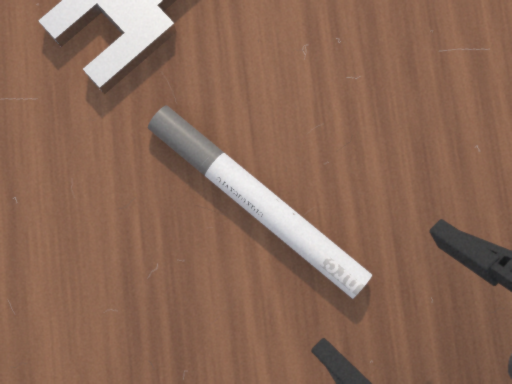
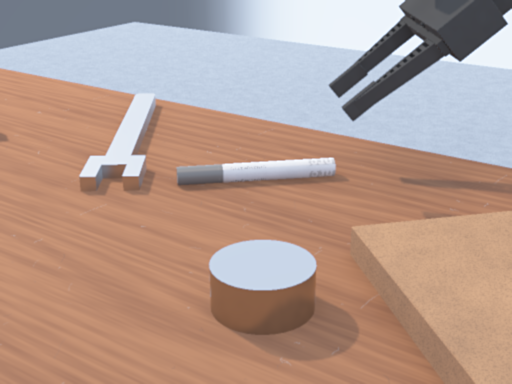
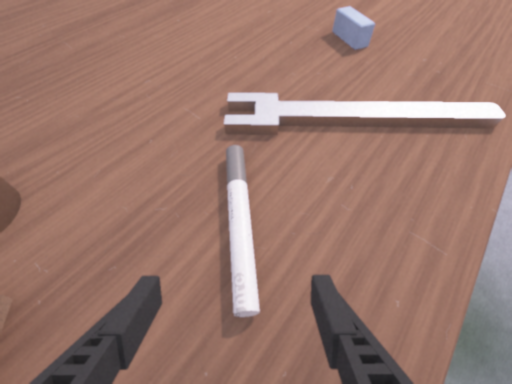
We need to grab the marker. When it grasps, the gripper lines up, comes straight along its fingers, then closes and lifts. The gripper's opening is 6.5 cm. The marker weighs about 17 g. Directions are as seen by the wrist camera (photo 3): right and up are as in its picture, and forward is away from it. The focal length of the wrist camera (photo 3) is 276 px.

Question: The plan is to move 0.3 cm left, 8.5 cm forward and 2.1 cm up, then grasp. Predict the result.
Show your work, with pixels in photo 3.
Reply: Open fingertips: (196, 221) and (283, 221)
Their height above the table: 1.2 cm
Way in: clear.
The fingers overlap it by 1.3 cm from their tips.
Width at the pads: 1.5 cm
Once gripped, the pads press on it about 10° from head-on.
Weight: about 17 g
Center of mass: (239, 216)
The pads can hold that.
Answer: It's held firmly, and lifts cleanly.
